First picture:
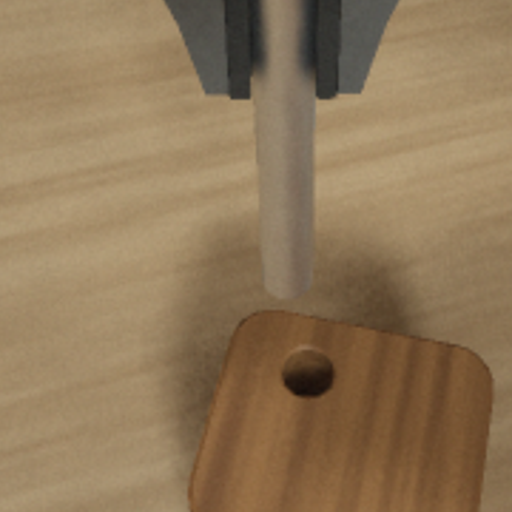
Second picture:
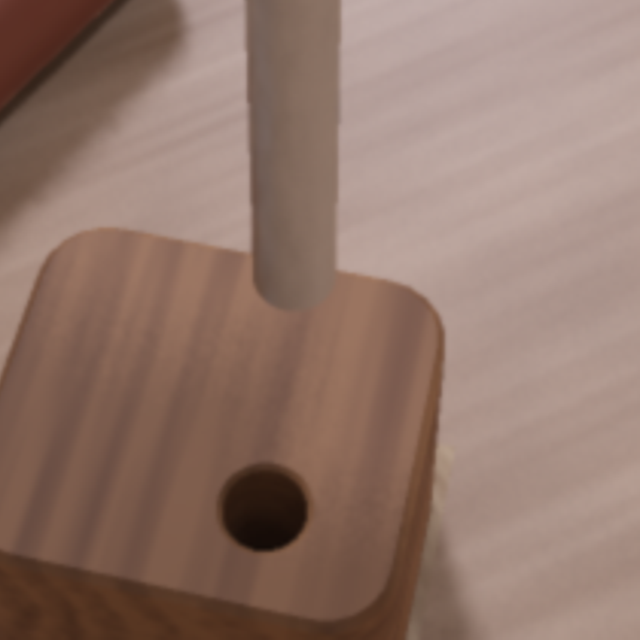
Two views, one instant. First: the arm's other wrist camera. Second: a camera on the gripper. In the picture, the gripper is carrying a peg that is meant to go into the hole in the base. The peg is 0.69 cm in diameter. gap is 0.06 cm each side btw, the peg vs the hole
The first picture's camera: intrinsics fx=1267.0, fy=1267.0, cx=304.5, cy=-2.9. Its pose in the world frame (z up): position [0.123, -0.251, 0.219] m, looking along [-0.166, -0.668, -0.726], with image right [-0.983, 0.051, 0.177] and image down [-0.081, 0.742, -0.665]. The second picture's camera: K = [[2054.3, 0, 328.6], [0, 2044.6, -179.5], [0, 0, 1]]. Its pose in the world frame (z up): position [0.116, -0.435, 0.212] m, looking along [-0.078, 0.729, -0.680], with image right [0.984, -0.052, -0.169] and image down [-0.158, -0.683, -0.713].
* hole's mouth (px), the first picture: [308, 371]
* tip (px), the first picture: [287, 277]
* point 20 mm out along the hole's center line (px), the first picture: [308, 303]
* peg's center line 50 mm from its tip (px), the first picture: [283, 35]
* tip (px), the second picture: [294, 278]
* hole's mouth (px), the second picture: [265, 508]
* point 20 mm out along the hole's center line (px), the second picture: [260, 402]
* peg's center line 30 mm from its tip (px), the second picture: [293, 42]
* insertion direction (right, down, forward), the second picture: [0.00, 0.70, 0.72]
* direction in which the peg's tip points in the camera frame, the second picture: [-0.01, 0.73, 0.69]
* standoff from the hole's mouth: 33.3 mm
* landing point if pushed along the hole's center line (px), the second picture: [297, 466]
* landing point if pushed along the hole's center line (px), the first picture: [289, 396]
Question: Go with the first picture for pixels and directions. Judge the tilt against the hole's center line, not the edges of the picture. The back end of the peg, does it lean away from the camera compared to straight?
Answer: No
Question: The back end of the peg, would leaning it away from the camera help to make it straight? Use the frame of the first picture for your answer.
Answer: Yes
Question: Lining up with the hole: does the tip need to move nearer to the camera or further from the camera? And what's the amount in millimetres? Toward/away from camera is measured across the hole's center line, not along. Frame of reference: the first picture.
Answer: further, 4.2 mm
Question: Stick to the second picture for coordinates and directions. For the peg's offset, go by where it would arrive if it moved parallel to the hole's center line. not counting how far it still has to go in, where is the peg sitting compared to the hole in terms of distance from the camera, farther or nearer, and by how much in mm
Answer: farther, 4.0 mm
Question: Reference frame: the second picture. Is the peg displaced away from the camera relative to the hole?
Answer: Yes
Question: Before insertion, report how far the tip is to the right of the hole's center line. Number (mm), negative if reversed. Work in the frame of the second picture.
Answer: 3.1
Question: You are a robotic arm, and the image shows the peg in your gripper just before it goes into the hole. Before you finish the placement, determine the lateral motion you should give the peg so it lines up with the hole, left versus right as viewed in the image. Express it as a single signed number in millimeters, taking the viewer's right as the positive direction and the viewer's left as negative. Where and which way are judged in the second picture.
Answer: -3.1 mm
